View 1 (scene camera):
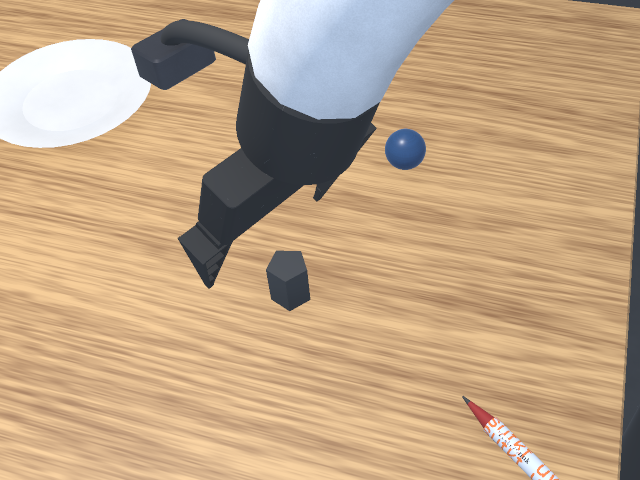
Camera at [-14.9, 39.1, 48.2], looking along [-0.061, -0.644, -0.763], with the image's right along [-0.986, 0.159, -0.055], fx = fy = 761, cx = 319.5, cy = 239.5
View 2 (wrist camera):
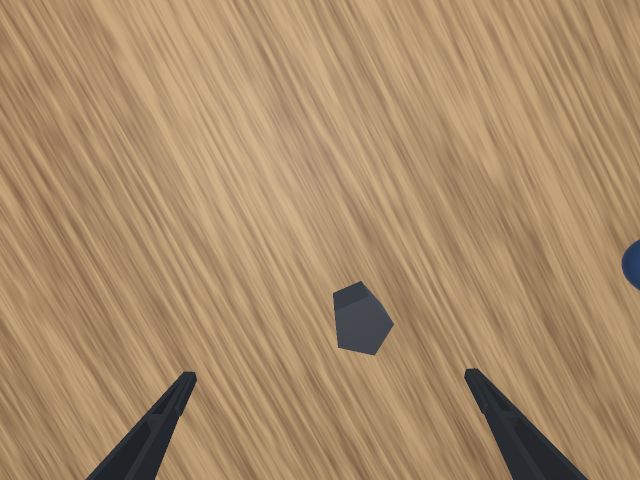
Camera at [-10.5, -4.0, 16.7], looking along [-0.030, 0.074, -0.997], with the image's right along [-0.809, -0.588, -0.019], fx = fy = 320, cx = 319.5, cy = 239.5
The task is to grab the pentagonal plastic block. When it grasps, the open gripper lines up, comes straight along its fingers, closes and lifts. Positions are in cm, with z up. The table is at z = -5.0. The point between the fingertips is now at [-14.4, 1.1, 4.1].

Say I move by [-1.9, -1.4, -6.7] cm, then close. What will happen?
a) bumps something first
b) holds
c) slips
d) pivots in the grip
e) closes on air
b

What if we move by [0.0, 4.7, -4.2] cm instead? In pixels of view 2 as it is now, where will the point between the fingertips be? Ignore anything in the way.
[277, 402]

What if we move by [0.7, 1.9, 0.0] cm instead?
[288, 400]

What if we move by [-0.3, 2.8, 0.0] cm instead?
[294, 430]

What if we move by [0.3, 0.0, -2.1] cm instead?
[324, 348]

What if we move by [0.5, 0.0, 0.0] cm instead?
[320, 367]

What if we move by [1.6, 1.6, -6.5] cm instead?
[292, 327]

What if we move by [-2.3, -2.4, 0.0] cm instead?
[412, 361]
